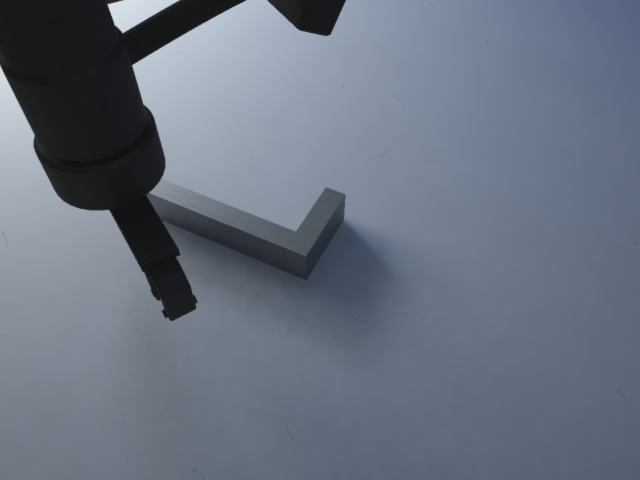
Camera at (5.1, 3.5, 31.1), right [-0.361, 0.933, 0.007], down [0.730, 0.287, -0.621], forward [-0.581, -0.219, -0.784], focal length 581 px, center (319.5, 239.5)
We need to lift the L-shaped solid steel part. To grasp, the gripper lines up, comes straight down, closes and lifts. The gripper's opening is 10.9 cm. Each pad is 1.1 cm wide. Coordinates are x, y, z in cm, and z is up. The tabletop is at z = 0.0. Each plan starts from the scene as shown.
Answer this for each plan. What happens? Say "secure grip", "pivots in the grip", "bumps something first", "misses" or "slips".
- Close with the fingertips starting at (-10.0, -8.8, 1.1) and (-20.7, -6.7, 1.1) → secure grip
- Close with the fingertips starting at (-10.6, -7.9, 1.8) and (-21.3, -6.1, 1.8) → secure grip
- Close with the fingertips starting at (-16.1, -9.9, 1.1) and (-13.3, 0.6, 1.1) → bumps something first
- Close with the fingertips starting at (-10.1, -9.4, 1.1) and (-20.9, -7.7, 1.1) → secure grip
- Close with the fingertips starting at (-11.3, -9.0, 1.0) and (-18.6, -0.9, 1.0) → slips
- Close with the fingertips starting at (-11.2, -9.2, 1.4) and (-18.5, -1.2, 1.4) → slips
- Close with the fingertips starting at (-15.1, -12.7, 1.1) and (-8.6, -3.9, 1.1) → bumps something first
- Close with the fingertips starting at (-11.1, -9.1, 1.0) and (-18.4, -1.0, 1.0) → slips
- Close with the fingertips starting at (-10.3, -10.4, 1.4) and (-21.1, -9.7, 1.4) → secure grip
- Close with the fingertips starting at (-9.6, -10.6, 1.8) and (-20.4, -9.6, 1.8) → secure grip
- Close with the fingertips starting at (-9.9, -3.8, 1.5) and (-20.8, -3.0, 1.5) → misses
